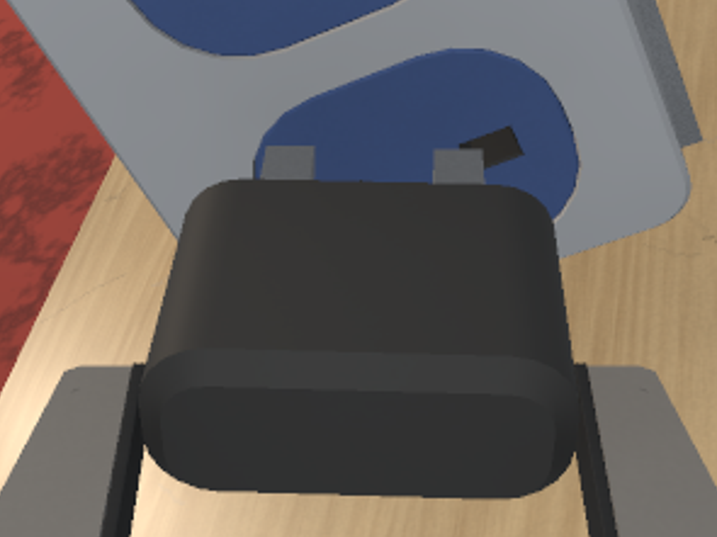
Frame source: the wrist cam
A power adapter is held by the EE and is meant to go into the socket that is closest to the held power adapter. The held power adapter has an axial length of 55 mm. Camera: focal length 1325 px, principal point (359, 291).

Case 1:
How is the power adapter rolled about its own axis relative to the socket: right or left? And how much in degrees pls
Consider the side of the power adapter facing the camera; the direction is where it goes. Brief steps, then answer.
Across its tip, its midline runs from (267, 156) to (481, 161)
Matched to the socket, that would run from (278, 194) to (473, 121)
So it's rolled about 25° right
Answer: 25° right
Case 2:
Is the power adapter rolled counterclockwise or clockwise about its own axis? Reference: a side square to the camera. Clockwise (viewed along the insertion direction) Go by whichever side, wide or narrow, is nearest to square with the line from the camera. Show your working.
Across its tip, its midline runs from (267, 156) to (481, 161)
Square to the camera, that would run from (267, 152) to (480, 165)
So it's rolled about 2° counterclockwise
Answer: Counterclockwise
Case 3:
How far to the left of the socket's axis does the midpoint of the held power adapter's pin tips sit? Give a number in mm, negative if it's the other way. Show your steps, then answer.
Tip at (374, 158), socket at (416, 176)
Gap along the axis ≈ 5.1 mm
Pushed straight in, it lands at (373, 136)
Its miss has a component of 41.4 px left
Scale that way ≈ 7.31 px/mm
Offset = 41.4 / 7.31 = 5.7 mm
Answer: 5.7
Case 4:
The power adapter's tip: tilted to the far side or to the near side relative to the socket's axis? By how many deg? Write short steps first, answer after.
If it were straight, the power adapter would be seen about 36° from end-on
It's seen about 31° from end-on
Its tail end leans 36 - 31 = 5° to the near side, so its tip points to the far side
Answer: 5° to the far side
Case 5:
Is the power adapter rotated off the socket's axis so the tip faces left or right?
Right
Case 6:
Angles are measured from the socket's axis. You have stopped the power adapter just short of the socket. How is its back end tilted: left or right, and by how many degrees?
Left, 2°
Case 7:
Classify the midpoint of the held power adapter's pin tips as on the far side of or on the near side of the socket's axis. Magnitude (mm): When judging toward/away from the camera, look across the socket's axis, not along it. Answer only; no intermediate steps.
7.1 mm to the near side
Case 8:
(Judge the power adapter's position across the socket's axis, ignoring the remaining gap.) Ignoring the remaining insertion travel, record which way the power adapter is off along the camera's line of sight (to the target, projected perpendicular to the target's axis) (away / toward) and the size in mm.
Toward, 7.1 mm
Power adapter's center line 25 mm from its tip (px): (367, 268)
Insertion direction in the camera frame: [0.00, -0.67, 0.75]
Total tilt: 6°
